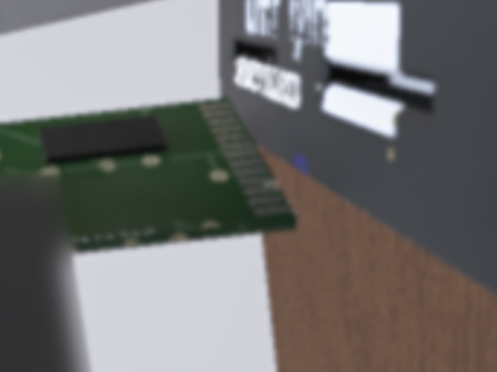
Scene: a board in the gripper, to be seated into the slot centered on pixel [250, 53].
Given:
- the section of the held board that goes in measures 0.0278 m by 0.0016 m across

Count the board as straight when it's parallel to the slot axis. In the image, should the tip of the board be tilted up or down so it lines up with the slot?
down

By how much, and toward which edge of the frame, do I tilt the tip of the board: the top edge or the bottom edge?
4.9° toward the bottom edge

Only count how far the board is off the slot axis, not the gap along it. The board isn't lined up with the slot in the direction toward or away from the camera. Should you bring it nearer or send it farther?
Farther

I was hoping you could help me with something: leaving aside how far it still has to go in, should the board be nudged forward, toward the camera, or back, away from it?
back

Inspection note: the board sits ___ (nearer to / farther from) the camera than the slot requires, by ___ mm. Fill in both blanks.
Nearer to, 12.1 mm

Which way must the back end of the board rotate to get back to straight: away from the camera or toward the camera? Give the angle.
Away from the camera, 3.1°

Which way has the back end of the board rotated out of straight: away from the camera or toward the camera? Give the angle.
Toward the camera, 3.1°

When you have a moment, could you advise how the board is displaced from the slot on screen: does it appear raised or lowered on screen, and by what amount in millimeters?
Lowered, 12.2 mm

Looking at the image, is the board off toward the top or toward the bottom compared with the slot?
It's off toward the bottom of the image.
